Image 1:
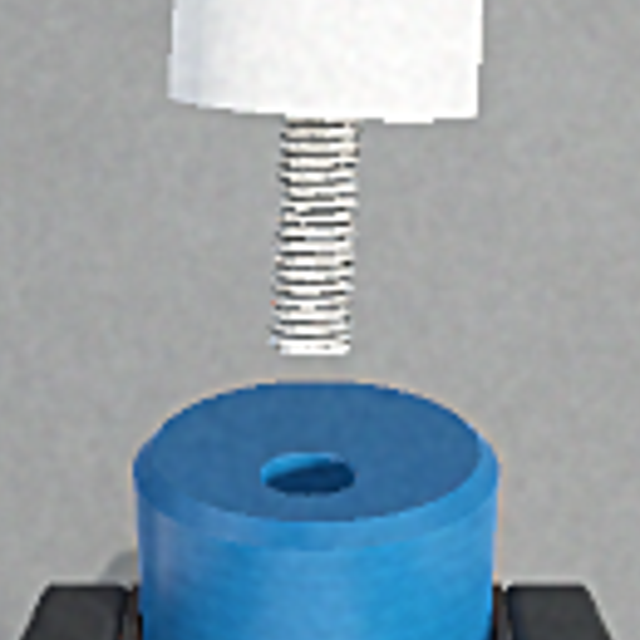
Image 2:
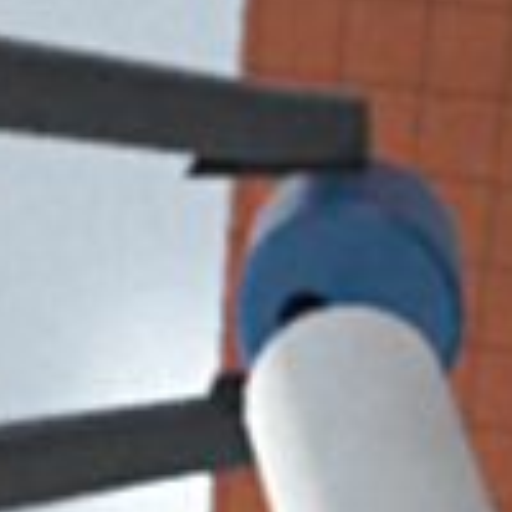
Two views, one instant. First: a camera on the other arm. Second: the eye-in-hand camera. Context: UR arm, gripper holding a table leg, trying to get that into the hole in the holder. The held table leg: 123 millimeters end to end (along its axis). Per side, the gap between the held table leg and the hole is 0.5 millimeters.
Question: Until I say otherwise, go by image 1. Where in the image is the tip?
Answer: (309, 346)

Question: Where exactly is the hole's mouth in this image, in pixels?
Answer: (309, 473)

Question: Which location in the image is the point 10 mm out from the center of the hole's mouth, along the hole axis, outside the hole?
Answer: (309, 377)

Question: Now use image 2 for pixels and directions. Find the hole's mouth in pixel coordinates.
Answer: (308, 318)

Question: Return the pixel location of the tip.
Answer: (327, 342)

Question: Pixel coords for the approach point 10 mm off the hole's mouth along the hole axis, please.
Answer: (304, 339)

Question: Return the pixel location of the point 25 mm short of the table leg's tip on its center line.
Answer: (348, 408)

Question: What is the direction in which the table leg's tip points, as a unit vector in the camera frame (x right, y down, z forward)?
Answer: [-0.17, -0.50, 0.85]

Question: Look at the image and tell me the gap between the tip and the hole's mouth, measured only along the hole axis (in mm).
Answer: 12 mm

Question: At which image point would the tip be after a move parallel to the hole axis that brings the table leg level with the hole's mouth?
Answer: (331, 318)

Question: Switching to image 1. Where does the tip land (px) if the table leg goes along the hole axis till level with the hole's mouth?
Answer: (309, 456)

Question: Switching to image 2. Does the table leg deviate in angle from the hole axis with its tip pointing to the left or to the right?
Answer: Left

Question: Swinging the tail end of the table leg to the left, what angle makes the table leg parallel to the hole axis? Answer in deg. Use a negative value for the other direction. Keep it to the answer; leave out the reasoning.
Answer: 10

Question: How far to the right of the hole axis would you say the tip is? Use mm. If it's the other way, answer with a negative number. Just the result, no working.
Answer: 4

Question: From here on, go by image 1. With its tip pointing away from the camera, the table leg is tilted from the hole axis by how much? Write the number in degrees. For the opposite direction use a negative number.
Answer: -10

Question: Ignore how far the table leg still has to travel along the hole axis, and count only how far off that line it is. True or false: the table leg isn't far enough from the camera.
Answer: False

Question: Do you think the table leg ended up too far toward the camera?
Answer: No
